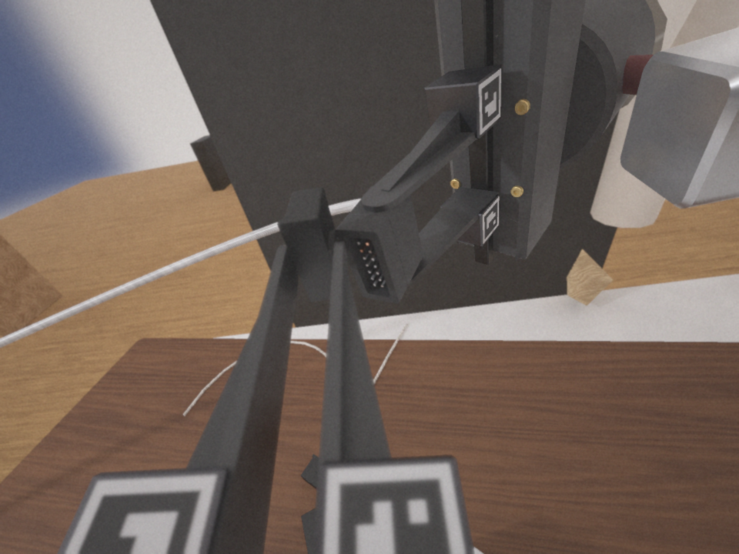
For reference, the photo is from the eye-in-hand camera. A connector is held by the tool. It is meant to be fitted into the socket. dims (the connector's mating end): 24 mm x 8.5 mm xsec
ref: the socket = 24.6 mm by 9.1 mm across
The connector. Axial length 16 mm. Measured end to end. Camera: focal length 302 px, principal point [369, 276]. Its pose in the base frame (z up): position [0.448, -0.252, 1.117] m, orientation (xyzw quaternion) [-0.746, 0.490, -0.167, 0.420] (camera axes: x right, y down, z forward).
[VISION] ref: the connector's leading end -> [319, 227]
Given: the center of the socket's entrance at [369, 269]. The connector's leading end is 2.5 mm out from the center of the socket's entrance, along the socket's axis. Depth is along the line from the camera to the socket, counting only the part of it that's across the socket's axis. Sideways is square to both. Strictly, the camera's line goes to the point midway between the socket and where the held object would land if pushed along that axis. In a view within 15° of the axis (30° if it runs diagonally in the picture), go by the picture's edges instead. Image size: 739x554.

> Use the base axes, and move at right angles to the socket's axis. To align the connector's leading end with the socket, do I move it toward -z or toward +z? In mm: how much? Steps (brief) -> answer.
Move to the right ≈ 19.1 mm, along [0.10, -0.74, -0.67]
Move further from the camera ≈ 5.4 mm, along [0.11, 0.68, -0.73]
z: 19.1 × -0.67 + 5.4 × -0.73 = -16.7 mm
Answer: -z, 16.7 mm

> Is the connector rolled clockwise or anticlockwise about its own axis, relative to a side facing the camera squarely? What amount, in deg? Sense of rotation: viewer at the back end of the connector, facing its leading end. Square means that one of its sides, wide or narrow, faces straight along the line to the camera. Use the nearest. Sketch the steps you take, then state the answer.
Across its leading end, its midline runs from [305, 229] to [334, 225]
Square to the camera, that would run from [304, 224] to [334, 230]
So it's rolled about 23° anticlockwise
Answer: anticlockwise, 23°

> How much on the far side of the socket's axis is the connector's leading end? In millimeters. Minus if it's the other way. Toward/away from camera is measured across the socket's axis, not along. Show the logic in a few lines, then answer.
Leading end at [319, 227], socket at [369, 269]
Gap along the axis ≈ 2.5 mm
Pushed straight in, it lands at [324, 222]
Its miss has a component of 10.8 px nearer to the camera
Scale that way ≈ 2.01 px/mm
Offset = 10.8 / 2.01 = 5.4 mm
Answer: -5.4

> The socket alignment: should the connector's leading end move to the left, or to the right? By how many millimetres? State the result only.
right, 19.1 mm

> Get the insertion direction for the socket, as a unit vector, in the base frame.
[0.99, 0.00, 0.14]

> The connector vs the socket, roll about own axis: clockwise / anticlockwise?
clockwise

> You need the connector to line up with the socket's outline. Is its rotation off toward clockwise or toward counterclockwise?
It's off toward clockwise.

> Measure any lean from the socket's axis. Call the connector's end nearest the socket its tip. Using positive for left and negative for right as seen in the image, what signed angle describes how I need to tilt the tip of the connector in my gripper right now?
-20°

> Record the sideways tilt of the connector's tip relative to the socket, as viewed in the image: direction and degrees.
Left, 20°

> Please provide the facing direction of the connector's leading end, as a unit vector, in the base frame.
[0.87, 0.48, 0.12]

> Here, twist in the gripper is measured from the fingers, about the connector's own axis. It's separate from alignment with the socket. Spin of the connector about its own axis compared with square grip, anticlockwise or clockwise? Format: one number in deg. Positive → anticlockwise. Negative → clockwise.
6

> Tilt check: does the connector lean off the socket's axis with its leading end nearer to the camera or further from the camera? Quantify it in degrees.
further, 21°

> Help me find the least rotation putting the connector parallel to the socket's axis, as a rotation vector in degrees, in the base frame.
[4, -1, -28]

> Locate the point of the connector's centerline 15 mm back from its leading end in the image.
[314, 261]

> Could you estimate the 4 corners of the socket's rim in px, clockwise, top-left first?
[344, 236], [371, 239], [391, 297], [367, 293]

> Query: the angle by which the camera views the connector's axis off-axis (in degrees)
35°

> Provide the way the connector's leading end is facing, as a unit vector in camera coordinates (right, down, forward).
[-0.03, -0.69, 0.73]

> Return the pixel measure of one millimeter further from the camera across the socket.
1.9

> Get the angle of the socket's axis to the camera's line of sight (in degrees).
54°

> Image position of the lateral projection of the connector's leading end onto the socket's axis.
[365, 274]
